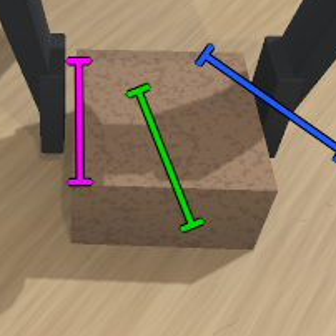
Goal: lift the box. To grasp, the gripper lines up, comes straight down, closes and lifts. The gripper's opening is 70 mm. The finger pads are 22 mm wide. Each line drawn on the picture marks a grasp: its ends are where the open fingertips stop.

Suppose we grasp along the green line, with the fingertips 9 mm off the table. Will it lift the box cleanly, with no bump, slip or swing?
No
